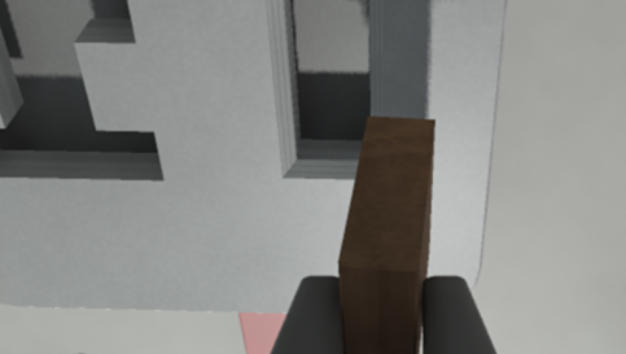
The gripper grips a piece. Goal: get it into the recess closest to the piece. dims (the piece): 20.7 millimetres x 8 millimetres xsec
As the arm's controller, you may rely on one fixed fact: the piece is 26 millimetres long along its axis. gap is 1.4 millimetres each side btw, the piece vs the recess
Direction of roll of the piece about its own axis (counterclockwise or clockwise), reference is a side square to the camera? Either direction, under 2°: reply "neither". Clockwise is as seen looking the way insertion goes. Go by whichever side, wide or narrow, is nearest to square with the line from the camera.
counterclockwise

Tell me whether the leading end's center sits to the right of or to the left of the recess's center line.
right

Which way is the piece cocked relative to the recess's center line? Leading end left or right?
right

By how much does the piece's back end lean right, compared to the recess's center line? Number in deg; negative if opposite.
-3.3

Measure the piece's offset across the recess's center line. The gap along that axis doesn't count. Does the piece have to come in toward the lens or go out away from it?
in

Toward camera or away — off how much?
4.5 mm away from the camera.

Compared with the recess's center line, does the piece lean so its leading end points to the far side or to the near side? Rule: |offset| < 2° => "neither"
near side

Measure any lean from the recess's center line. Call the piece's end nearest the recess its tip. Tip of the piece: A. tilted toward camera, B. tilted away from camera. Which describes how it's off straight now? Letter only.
A
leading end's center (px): (401, 186)
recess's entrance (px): (329, 92)
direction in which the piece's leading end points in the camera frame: [0.10, -0.71, 0.69]
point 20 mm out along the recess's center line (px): (314, 175)
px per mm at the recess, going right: 7.5
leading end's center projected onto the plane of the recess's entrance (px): (403, 130)
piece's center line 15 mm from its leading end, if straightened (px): (397, 260)
